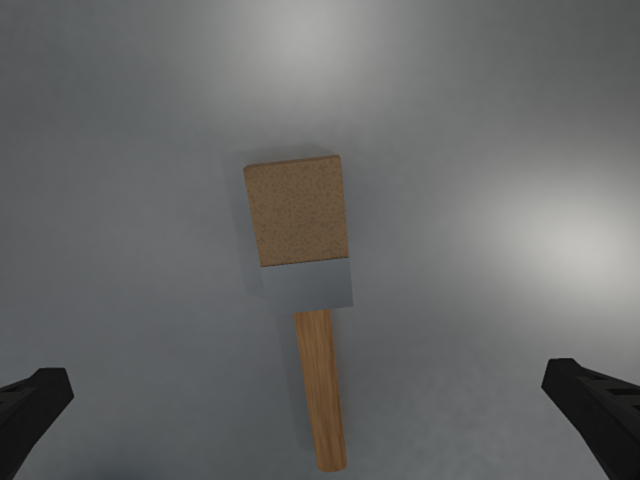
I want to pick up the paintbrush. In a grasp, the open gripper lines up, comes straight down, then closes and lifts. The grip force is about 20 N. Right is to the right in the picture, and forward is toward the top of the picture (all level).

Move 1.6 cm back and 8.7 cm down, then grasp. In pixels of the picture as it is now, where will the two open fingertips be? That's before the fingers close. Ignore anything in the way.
(198, 276) and (421, 273)

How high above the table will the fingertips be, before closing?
0.8 cm

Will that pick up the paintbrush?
Yes.

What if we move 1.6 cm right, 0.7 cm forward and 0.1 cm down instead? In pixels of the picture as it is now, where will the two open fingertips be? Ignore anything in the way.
(142, 353) and (616, 345)

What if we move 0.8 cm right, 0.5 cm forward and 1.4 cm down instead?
(132, 326) and (543, 320)
